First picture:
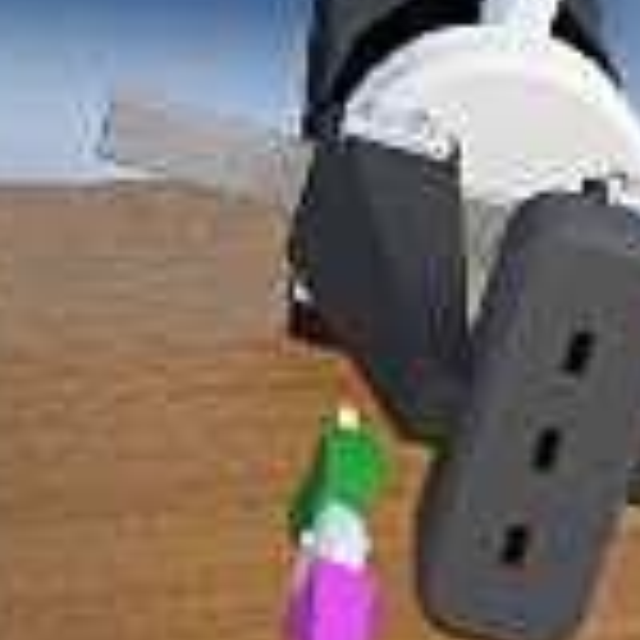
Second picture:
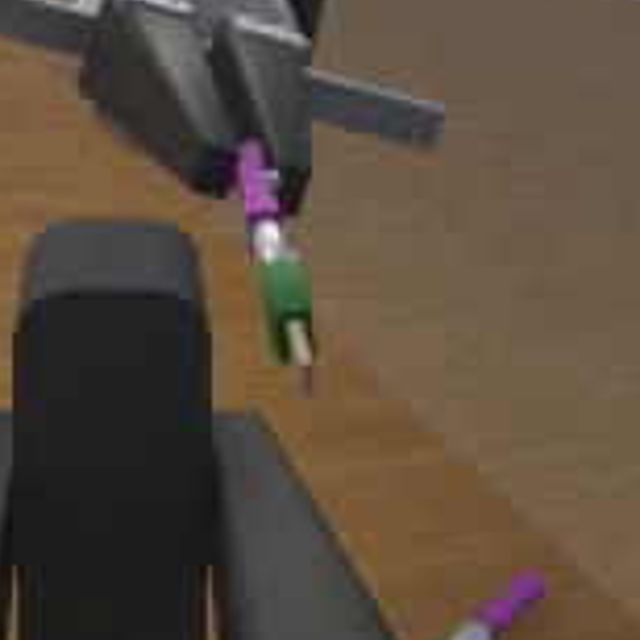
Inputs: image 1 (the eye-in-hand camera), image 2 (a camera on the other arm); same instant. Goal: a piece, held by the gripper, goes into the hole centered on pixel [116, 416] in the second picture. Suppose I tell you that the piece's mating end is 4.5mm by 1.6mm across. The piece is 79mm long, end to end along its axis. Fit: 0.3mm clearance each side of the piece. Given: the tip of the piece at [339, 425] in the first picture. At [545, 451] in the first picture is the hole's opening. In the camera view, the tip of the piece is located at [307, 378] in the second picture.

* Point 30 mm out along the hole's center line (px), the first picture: [569, 555]
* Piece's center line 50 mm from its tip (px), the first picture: [327, 619]
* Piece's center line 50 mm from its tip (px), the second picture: [263, 224]
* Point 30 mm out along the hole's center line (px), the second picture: [115, 304]
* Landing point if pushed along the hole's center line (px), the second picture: [319, 419]
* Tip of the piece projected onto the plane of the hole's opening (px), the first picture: [341, 396]

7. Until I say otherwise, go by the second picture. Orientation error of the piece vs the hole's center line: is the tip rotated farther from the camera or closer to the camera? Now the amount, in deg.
0°

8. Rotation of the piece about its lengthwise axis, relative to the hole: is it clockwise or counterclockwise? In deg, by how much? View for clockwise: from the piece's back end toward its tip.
Hard to tell from this view: probably between 19° clockwise and 10° counterclockwise. I'd look again from closer, or from another side.

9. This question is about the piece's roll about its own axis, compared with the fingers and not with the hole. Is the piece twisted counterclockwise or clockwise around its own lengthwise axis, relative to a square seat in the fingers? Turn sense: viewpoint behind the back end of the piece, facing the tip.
Clockwise

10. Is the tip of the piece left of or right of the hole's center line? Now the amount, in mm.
Right, 24 mm

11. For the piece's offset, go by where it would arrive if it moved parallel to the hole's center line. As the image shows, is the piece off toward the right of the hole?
Yes

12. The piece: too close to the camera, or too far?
Too far

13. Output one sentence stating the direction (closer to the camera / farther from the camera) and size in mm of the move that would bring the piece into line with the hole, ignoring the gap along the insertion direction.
Move it 4 mm closer to the camera.
